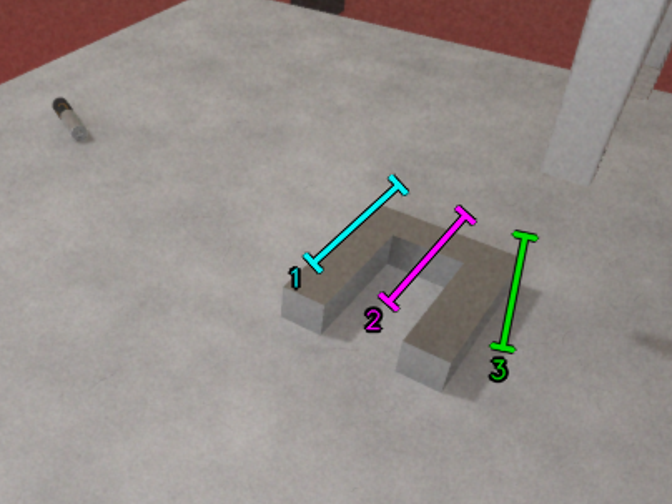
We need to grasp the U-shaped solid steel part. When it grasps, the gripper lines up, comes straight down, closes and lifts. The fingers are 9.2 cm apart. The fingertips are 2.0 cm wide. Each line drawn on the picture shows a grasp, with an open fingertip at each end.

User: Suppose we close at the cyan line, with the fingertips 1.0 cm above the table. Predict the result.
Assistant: A finger hits the U-shaped solid steel part on the way in.
